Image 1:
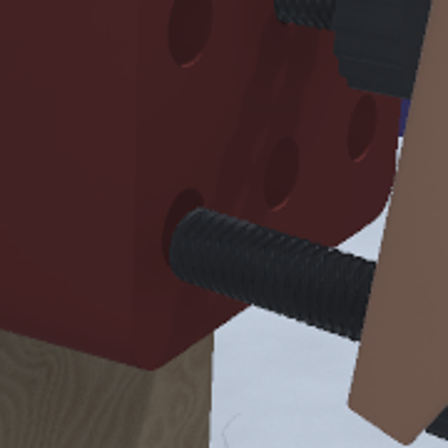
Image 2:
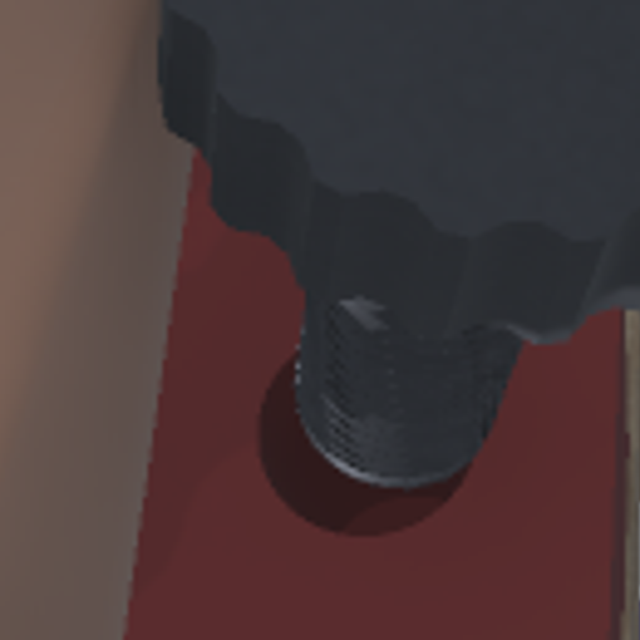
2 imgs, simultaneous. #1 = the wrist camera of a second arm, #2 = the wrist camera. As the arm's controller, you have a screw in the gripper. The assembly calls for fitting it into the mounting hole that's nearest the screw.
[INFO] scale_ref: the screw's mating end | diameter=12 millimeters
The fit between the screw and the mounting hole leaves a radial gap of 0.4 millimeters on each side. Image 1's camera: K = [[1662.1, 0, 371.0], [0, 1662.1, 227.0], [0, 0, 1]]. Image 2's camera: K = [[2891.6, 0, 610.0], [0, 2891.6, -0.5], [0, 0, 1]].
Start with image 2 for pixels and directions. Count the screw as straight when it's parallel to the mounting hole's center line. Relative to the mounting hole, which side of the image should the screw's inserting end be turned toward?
Right
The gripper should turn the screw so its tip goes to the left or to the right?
So the tip goes to the right.
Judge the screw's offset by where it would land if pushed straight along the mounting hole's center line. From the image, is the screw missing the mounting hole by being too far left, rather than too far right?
No
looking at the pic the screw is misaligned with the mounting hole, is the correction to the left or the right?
to the left
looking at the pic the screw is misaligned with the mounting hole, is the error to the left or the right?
to the right
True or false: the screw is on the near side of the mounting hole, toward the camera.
False
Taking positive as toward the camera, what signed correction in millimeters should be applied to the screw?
+0.7 mm
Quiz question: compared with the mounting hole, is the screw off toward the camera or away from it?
Away from it
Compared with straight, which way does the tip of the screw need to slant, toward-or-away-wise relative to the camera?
Toward the camera
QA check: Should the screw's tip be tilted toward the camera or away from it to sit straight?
The tip should be tilted 3° toward the camera.
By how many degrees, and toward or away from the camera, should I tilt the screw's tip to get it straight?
3 degrees, toward the camera.
